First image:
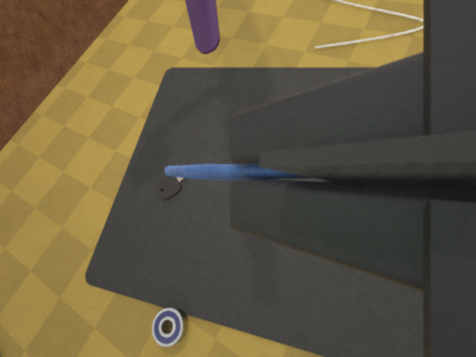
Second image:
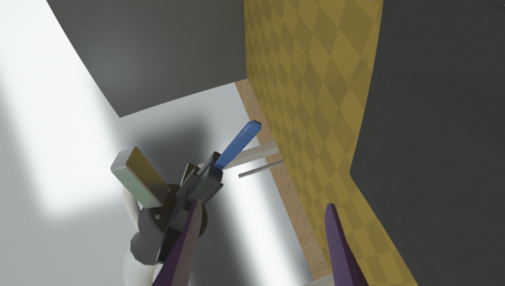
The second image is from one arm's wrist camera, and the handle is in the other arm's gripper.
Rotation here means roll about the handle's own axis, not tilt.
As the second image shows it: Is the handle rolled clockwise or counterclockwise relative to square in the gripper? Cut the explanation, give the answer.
Counterclockwise
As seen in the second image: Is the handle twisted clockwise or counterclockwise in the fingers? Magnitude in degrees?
8 degrees counterclockwise
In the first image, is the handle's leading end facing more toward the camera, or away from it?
Away
